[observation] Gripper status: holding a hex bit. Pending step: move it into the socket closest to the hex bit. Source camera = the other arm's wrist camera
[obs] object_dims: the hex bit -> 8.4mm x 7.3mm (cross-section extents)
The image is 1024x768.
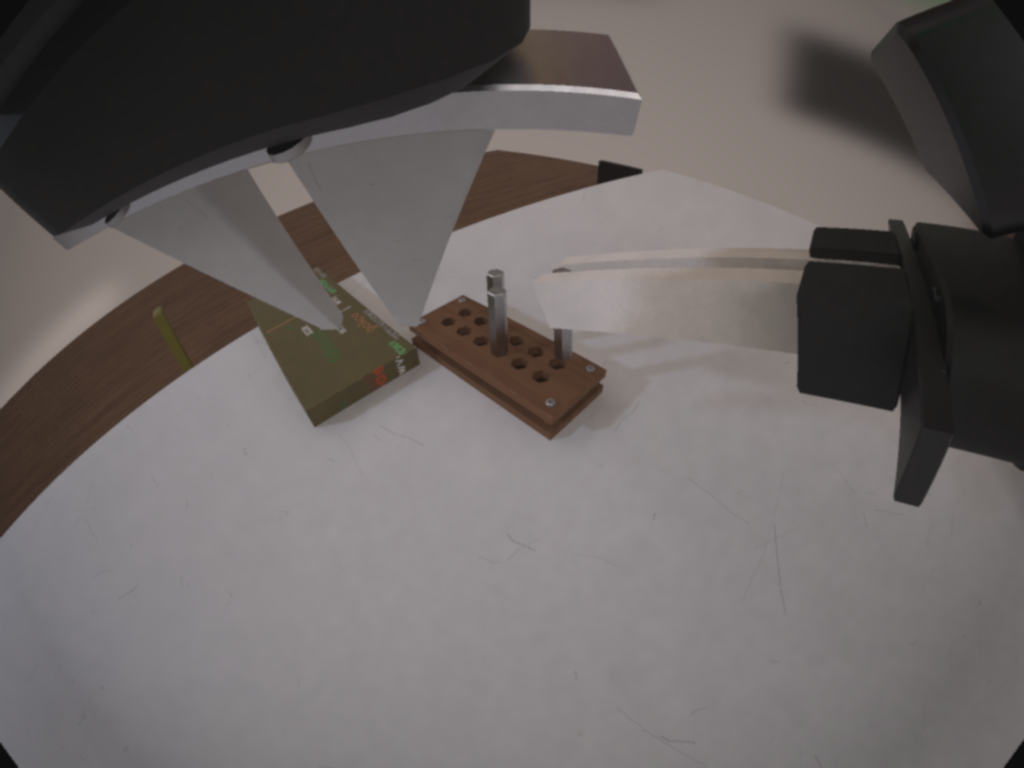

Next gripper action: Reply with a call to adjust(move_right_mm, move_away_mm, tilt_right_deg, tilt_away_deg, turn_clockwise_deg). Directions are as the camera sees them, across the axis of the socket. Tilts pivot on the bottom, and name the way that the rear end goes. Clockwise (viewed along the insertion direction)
adjust(-2.5, 1.6, 4, 6, 1)
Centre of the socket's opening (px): (557, 363)
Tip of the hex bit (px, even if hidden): (563, 355)
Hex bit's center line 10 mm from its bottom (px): (563, 338)
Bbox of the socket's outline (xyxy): [548, 358, 565, 369]
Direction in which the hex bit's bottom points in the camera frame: [0.11, 0.64, 0.76]
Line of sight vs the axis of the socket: 50°
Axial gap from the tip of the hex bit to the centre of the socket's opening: 7 mm
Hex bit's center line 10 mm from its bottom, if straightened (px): (565, 337)
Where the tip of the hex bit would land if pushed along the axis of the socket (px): (562, 366)
